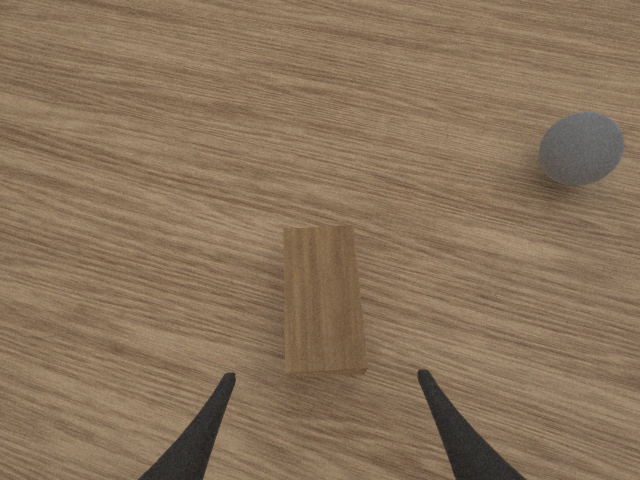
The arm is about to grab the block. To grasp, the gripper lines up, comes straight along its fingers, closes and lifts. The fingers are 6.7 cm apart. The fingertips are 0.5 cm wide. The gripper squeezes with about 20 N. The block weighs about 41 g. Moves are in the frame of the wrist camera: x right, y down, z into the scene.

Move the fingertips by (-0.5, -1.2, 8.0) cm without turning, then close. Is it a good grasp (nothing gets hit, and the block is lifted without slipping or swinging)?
Yes

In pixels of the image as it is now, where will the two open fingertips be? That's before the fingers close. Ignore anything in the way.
(257, 307) and (374, 305)

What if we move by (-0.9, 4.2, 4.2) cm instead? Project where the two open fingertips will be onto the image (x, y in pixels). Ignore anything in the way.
(236, 434) and (377, 432)

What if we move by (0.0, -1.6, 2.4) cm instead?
(247, 320) and (403, 317)

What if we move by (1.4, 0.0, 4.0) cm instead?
(282, 347) and (425, 345)

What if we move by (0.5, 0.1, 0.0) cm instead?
(249, 379) and (431, 376)

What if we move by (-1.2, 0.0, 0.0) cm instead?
(204, 377) and (385, 374)

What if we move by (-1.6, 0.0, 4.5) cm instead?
(223, 344) and (361, 342)

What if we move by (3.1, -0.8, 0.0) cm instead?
(319, 356) and (501, 353)

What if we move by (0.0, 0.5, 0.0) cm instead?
(235, 391) and (417, 388)
